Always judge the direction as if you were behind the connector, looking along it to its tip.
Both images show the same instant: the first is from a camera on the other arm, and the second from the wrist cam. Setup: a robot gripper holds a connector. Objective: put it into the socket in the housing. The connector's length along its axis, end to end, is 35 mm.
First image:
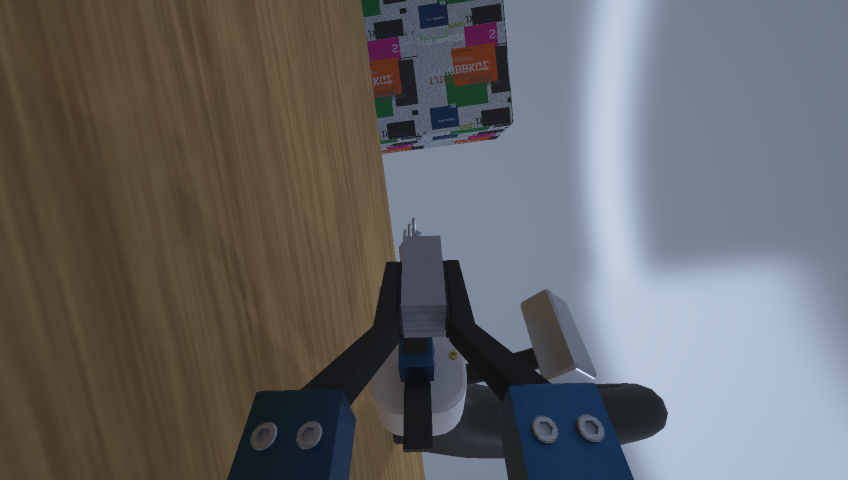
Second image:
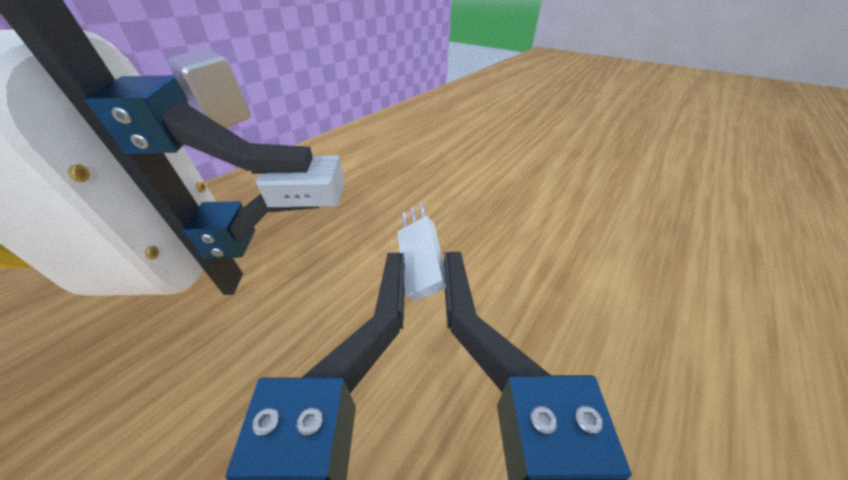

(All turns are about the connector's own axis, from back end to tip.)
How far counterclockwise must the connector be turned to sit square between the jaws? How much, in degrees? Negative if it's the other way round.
-29.5
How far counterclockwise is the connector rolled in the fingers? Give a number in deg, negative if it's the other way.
29.5
